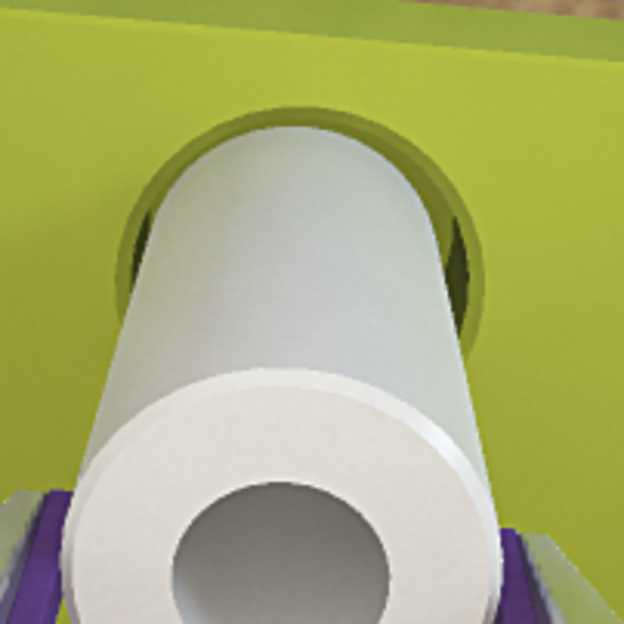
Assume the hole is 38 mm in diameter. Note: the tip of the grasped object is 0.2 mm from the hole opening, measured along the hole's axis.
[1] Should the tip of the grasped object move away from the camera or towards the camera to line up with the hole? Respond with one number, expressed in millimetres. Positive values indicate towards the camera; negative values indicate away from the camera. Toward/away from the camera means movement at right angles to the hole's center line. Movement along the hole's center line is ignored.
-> -2.3

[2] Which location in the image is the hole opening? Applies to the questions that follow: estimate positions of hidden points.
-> (299, 292)

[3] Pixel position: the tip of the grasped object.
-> (291, 273)

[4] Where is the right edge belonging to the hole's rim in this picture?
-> (469, 297)

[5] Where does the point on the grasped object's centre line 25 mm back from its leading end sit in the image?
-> (288, 351)

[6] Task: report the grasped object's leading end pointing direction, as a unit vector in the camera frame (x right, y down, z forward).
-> [0.03, -0.45, 0.89]

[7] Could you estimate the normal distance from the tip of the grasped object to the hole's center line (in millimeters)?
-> 2.5
